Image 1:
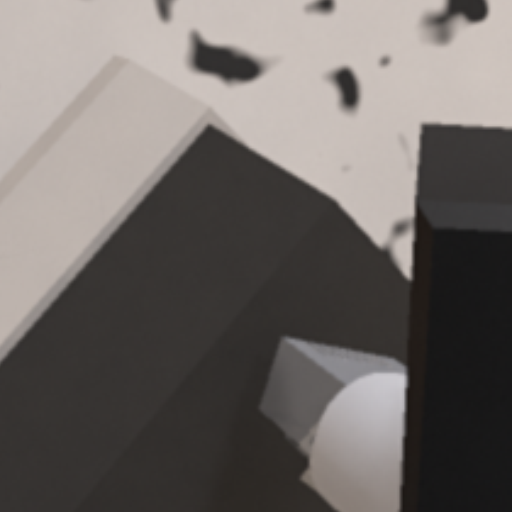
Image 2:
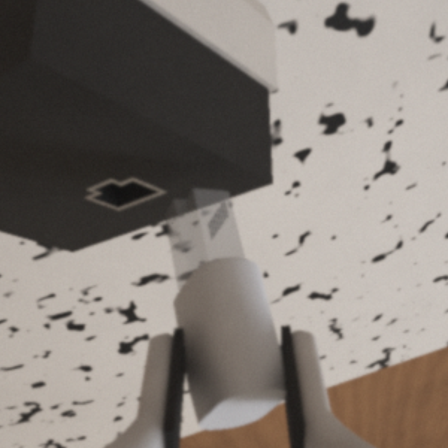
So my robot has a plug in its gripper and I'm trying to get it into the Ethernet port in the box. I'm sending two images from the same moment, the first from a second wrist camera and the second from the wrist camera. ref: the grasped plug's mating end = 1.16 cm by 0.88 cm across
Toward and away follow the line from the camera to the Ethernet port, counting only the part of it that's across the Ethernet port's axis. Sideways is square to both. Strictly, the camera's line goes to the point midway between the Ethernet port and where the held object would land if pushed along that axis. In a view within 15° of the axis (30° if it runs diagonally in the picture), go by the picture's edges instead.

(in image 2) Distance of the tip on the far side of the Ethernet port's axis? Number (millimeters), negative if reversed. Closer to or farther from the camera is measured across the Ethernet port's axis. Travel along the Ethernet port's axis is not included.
-11.4

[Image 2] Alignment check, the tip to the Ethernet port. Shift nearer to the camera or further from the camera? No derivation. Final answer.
further

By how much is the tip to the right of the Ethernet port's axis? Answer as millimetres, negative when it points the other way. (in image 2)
13.4

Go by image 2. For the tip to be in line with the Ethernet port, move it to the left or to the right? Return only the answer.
left

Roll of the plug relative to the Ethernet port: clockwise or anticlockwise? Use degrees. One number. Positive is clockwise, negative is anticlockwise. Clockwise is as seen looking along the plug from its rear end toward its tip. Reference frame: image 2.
-25.3

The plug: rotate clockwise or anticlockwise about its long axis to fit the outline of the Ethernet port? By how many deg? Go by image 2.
clockwise, 25.3°

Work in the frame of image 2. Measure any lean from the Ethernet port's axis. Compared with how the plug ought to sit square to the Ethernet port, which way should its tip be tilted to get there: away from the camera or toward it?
Toward it

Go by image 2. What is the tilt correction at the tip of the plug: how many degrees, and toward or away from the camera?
11.9° toward the camera

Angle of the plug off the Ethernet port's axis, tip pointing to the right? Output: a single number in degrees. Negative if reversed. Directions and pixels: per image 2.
-9.6
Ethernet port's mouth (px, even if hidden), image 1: [359, 439]
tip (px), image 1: [326, 382]
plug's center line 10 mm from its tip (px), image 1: [378, 422]
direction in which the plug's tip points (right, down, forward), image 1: [-0.54, -0.22, 0.81]
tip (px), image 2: [198, 208]
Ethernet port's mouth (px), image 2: [125, 194]
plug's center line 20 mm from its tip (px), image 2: [220, 311]
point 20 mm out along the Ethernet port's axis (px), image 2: [120, 296]
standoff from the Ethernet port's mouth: 7.1 mm
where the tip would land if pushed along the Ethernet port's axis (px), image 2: [198, 171]
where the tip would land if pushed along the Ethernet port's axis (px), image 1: [280, 347]

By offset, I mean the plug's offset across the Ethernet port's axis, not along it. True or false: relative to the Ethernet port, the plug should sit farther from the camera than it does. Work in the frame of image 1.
True

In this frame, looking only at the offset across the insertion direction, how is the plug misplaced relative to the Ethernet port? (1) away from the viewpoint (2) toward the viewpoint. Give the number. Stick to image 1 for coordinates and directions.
2
